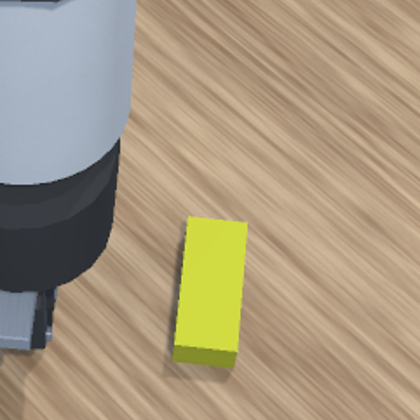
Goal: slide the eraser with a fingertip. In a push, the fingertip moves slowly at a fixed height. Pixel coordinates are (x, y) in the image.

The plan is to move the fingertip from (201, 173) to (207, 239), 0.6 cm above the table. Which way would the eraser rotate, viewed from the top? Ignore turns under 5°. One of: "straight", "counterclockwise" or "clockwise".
straight
